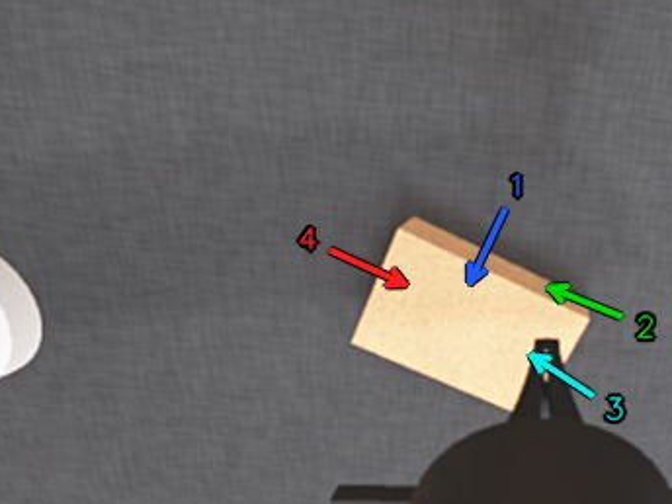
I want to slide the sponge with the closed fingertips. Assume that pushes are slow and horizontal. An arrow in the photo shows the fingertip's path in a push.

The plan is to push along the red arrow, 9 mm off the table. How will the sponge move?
It slides along with almost no turn.
